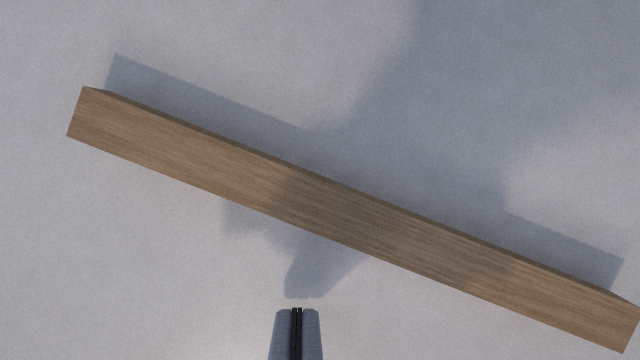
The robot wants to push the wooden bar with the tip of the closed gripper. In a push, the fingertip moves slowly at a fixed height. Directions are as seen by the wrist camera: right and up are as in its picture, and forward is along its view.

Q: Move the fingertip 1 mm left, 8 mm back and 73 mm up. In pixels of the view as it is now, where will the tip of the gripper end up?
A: (294, 114)

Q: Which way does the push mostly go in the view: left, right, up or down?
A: up

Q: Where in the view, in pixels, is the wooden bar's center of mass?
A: (361, 220)

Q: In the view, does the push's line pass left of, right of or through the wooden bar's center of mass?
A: Left of it

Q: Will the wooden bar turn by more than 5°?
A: Yes.
